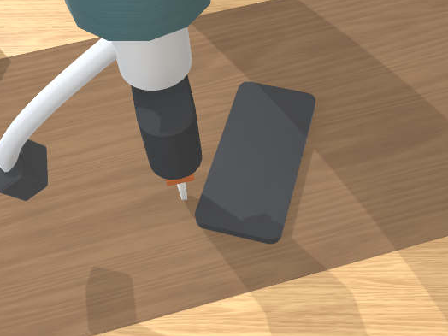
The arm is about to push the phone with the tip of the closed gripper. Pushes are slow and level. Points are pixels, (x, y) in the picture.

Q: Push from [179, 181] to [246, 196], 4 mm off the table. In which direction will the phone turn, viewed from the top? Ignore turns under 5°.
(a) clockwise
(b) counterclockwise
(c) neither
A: b
